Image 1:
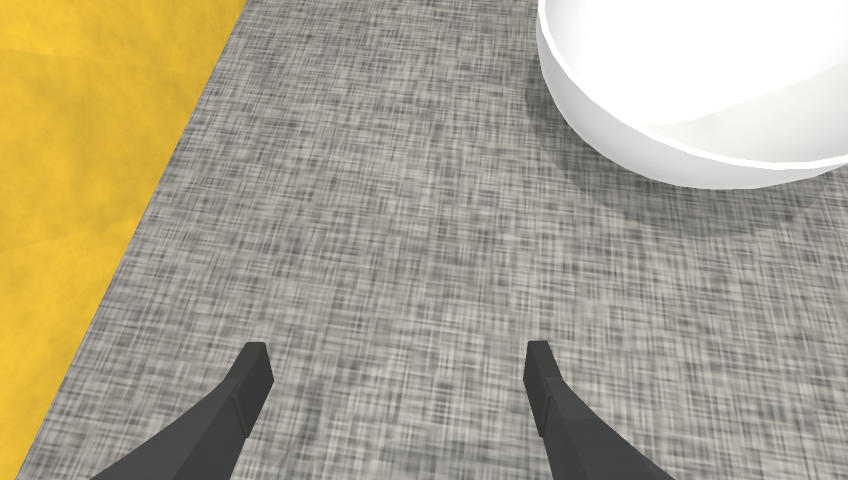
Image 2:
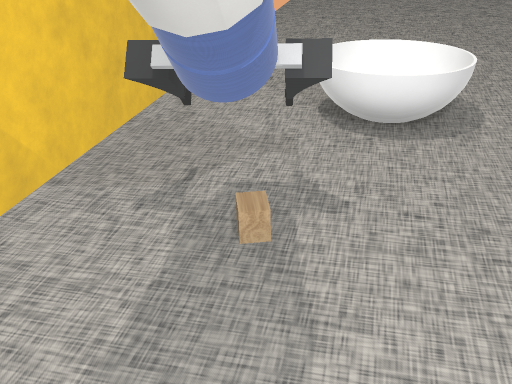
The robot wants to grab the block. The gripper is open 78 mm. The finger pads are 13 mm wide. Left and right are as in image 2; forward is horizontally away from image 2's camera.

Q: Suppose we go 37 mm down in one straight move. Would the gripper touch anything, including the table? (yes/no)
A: no
